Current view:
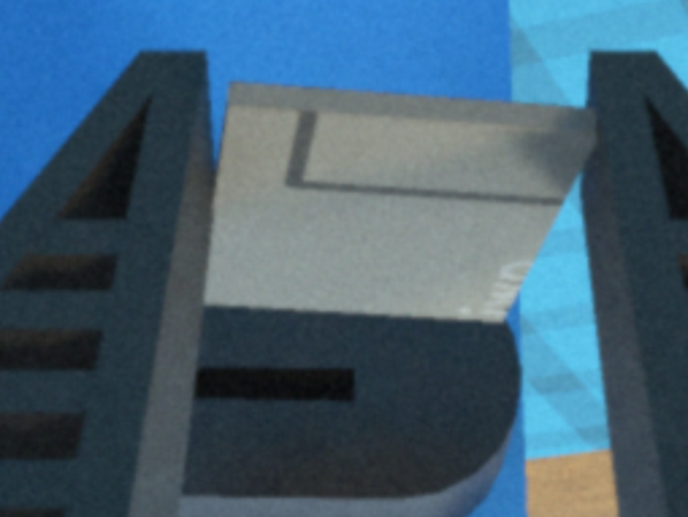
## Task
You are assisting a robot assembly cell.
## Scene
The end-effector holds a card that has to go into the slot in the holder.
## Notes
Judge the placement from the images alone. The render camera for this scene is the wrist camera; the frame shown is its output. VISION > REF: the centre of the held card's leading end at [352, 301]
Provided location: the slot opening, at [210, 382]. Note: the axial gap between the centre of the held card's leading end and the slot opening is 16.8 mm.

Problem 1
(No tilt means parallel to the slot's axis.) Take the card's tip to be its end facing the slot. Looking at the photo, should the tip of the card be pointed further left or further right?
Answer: It should be pointed further right.
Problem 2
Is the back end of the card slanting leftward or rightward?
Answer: It slants rightward.
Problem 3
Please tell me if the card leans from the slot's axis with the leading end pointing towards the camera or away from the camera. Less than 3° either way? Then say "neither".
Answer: neither
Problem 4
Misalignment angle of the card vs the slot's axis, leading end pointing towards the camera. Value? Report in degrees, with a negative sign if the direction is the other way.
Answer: 0
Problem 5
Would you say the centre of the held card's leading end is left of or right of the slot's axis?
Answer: Right
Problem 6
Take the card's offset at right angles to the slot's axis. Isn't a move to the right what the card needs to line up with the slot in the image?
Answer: No
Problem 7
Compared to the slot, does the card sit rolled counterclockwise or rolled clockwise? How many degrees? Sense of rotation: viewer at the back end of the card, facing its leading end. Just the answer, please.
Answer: 0°
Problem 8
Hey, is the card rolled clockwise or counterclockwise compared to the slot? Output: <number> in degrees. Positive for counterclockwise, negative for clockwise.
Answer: 0
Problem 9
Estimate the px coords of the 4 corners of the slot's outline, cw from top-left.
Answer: [65, 364], [355, 368], [354, 401], [62, 397]
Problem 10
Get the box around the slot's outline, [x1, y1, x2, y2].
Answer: [62, 364, 355, 401]
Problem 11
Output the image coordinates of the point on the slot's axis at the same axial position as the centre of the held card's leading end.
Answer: [201, 306]
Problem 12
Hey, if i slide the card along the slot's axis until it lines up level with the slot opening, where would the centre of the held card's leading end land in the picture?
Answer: [347, 377]
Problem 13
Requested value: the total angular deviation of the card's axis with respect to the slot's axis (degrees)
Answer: 6°
